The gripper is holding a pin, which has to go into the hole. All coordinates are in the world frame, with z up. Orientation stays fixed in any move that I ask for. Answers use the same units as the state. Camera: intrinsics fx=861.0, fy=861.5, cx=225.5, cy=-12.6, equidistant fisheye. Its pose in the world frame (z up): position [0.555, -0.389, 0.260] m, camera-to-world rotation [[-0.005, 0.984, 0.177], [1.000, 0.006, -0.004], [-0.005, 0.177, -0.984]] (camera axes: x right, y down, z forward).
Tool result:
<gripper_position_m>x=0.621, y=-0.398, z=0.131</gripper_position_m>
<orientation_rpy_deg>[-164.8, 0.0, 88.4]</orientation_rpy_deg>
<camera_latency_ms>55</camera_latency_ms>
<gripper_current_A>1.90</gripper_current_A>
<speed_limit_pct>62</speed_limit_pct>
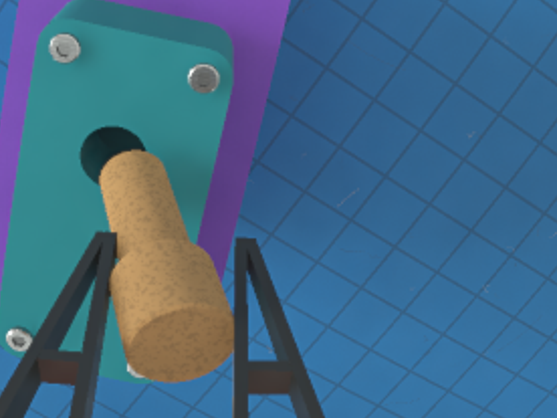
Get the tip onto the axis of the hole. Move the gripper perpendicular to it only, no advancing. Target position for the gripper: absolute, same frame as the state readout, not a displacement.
x=0.619, y=-0.402, z=0.131

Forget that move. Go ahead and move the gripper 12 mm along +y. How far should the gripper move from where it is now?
x=0.000, y=0.012, z=0.000
